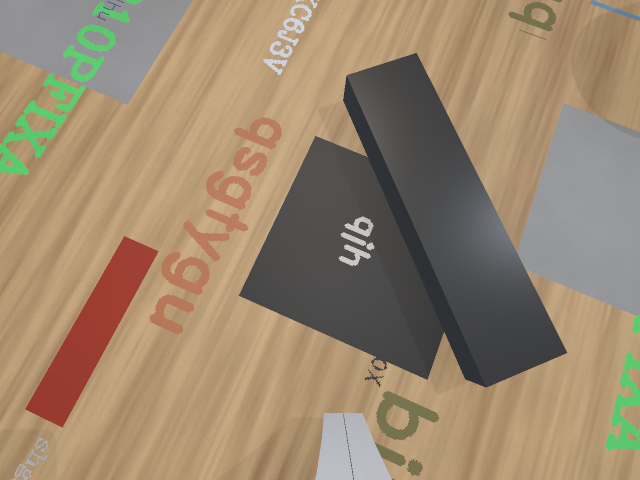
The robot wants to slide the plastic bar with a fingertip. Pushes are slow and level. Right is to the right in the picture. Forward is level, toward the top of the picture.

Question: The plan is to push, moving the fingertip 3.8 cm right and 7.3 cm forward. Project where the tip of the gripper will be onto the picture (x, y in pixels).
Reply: [440, 217]

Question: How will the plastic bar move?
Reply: It slides, and turns counterclockwise by about 10° (seen from above).

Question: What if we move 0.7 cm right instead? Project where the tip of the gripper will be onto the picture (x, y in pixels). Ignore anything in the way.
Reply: [364, 429]

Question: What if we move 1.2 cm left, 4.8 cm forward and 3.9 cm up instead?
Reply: [306, 267]
